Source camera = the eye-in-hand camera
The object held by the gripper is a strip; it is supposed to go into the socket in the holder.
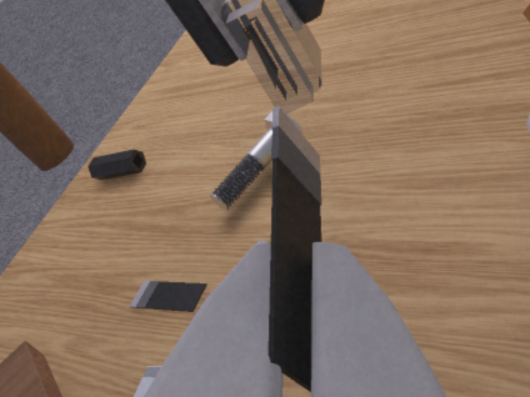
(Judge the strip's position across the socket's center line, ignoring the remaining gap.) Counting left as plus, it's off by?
-6 mm

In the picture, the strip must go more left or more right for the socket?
More left

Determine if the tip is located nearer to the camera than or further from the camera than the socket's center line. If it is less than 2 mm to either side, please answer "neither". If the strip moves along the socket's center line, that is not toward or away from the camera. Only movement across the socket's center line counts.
Further

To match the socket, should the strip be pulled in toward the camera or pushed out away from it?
Pulled in

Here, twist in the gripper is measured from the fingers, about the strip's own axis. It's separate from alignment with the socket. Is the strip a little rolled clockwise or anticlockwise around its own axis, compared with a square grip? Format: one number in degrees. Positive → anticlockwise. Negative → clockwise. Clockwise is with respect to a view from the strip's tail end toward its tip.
27.2

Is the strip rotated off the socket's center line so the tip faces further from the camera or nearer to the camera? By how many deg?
20.1° nearer

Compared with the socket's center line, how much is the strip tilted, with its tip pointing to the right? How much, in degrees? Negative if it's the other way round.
-3.7

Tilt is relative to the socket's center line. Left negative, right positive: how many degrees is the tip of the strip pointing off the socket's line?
-3.7°
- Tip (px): x=297, y=133
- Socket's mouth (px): x=270, y=63
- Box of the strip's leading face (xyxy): [272, 106, 319, 157]
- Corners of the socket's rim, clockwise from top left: x=242, y=30, x=254, y=24, x=297, y=96, x=285, y=101
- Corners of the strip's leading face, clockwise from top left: x=272, y=108, x=279, y=106, x=319, y=155, x=313, y=157
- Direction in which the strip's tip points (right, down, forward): [-0.03, -0.73, 0.68]
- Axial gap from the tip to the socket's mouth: 10 mm
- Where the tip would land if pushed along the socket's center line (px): x=298, y=104
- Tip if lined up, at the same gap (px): x=266, y=90
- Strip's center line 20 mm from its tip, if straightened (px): x=293, y=205
